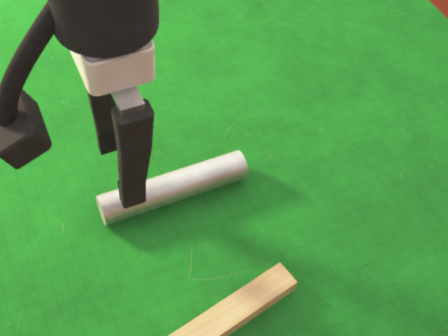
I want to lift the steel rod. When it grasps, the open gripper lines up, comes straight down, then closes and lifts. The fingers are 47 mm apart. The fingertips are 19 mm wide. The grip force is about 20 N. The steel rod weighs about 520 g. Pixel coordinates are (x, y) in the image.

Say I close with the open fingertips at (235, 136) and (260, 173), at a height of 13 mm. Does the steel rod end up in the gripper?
No.
